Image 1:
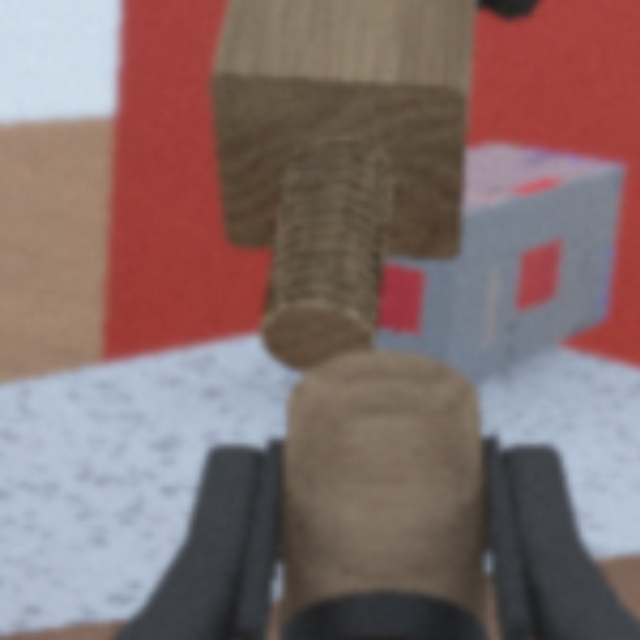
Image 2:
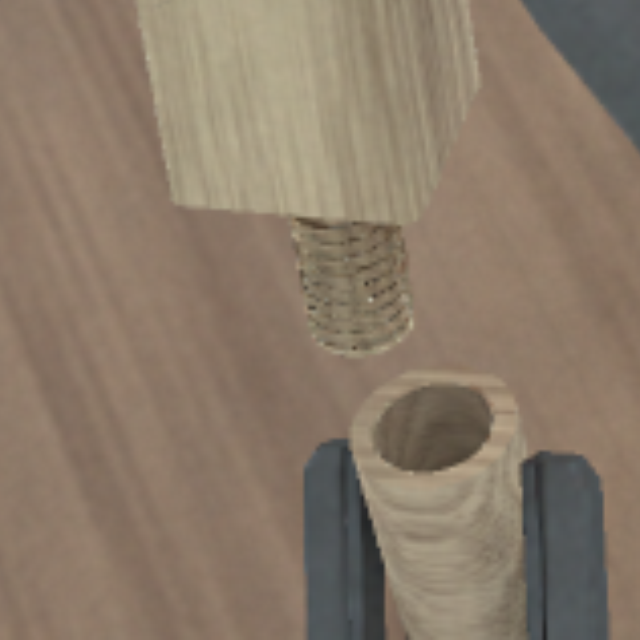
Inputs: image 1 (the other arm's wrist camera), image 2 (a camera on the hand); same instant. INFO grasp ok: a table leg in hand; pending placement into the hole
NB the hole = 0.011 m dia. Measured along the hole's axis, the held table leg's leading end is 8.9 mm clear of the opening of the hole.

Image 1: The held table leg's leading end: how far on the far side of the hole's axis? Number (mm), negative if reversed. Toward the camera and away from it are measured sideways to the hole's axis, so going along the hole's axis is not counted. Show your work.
Image 1: tip at (316, 342), hole at (383, 410)
Image 2: tip at (362, 322), hole at (433, 424)
Let g be the gap along the axis, d the offset away from image 1's camera, and s the offset to the right in image 1
s ≈ -5.5 mm
In image 1 it looks 5.6 mm out along the axis: 0.81 g - 0.59 d - 0.01 s = 5.6
In image 2 it looks 9.9 mm out along the axis: 0.76 g + 0.59 d - 0.28 s = 9.9
Solving: g = 8.9 mm, d = 2.8 mm
Answer: +2.8
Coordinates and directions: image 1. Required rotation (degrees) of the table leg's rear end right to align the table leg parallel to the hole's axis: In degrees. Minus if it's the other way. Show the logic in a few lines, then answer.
Tip at (316, 342)
30 mm back along its center line: (351, 94)
If it were straight, that would be at (323, 88)
The difference has a component of 27.6 px right
At about 10.76 px/mm, that's 27.6 / 10.76 = 2.6 mm
Its rear end leans asin(2.6 / 30) = 5° that way, so its tip points left
Answer: -5
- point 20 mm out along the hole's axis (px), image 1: (383, 221)
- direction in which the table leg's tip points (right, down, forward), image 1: [-0.07, 0.78, -0.63]
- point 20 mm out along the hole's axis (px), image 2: (383, 243)
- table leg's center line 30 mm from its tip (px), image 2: (313, 38)
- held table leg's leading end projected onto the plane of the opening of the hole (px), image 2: (384, 399)
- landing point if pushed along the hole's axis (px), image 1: (314, 430)
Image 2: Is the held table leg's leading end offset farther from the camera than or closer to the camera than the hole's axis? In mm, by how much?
farther, 4.9 mm
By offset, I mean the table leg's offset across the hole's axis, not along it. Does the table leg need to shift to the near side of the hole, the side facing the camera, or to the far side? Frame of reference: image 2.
near
